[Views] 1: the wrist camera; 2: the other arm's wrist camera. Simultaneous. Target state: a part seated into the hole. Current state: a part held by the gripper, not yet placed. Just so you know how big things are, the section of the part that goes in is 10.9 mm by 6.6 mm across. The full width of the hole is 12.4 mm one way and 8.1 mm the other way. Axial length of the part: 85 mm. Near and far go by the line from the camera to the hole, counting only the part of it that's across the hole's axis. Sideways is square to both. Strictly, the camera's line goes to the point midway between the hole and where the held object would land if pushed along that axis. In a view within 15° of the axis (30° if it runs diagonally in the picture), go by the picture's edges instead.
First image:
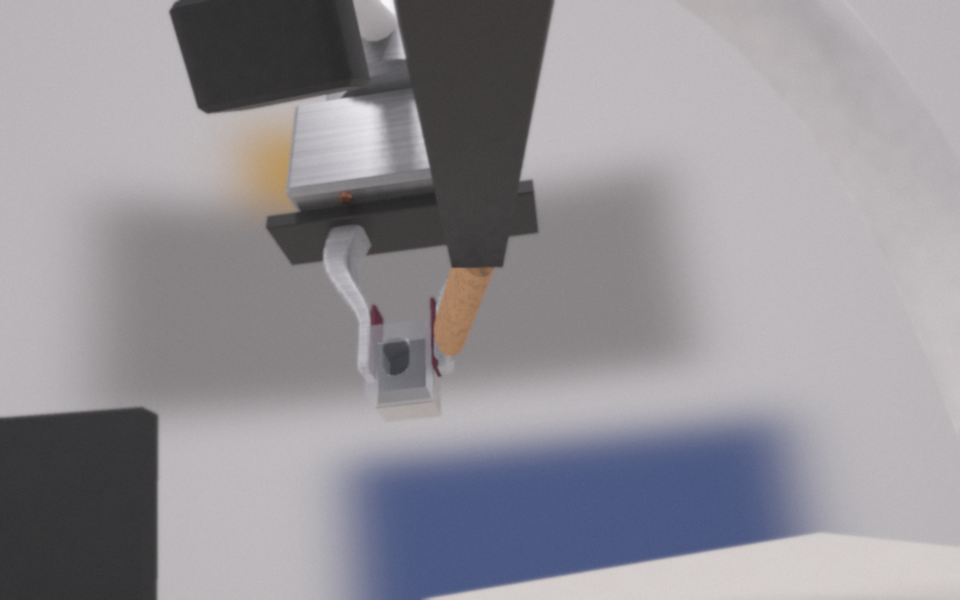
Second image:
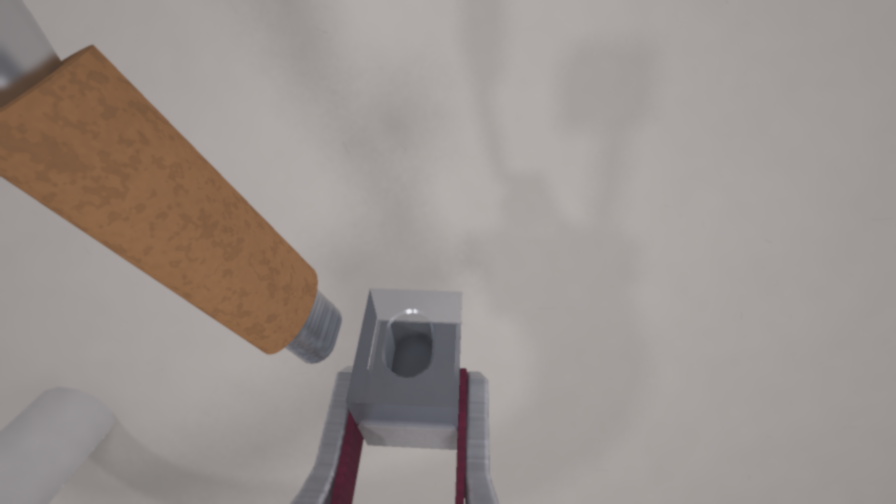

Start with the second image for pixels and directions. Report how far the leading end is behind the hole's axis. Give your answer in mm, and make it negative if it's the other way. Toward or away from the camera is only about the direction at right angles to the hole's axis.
6

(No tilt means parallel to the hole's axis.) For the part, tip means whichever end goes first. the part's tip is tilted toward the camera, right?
yes

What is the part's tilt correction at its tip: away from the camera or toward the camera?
The tip needs 8° away from the camera.

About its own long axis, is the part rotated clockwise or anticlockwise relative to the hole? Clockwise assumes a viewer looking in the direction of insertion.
clockwise

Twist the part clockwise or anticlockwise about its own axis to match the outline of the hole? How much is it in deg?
3° anticlockwise

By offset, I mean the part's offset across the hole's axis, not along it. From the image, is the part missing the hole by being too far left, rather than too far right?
Yes

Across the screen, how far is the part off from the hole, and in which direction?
14 mm to the left
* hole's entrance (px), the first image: [395, 355]
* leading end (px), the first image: [444, 346]
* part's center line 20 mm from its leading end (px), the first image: [457, 311]
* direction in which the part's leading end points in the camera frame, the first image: [-0.21, 0.53, 0.82]
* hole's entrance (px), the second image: [409, 341]
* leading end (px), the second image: [323, 335]
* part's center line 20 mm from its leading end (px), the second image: [242, 267]
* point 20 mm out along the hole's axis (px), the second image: [398, 270]
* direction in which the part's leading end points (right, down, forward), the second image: [0.35, 0.62, 0.71]
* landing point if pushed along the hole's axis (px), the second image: [324, 339]
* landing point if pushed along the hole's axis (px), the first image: [445, 348]
